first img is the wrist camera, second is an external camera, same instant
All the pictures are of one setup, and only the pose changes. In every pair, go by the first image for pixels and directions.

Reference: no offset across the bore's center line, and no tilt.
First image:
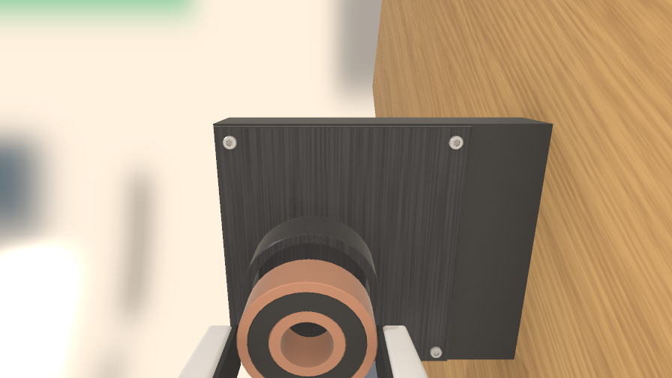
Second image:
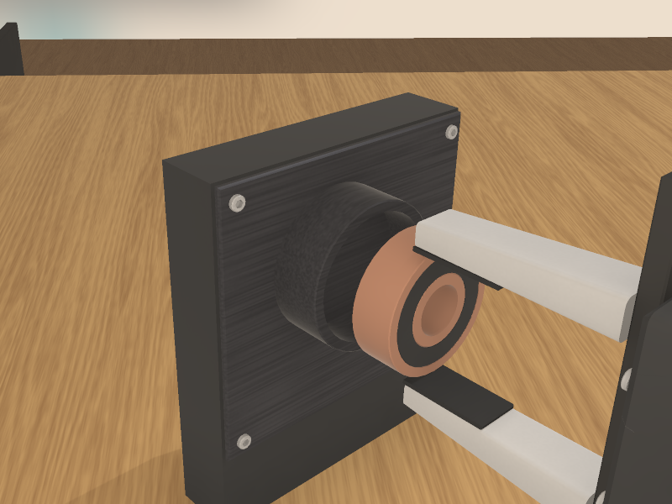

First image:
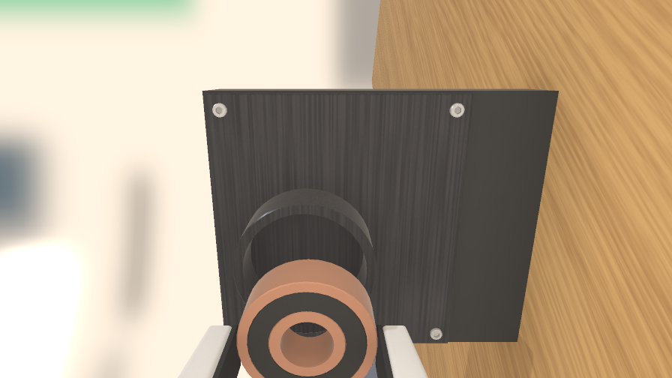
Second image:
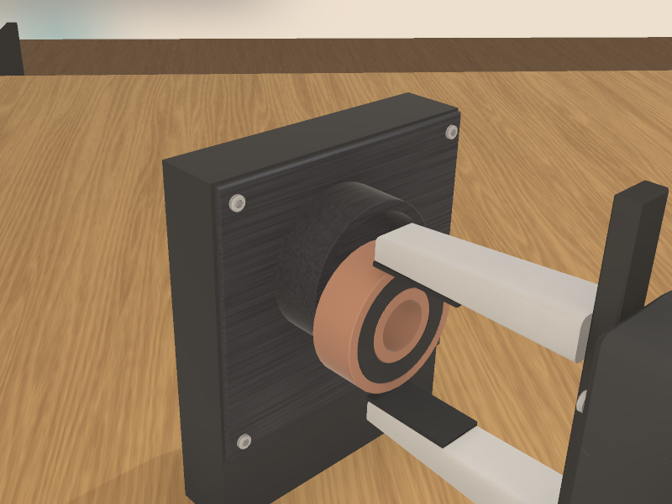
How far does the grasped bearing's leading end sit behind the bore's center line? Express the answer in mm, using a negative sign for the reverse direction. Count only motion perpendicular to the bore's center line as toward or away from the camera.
11.3

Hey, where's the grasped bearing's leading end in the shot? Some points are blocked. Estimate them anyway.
(309, 316)

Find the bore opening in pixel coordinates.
(304, 272)

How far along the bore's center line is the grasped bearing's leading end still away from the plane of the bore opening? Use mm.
8.0 mm
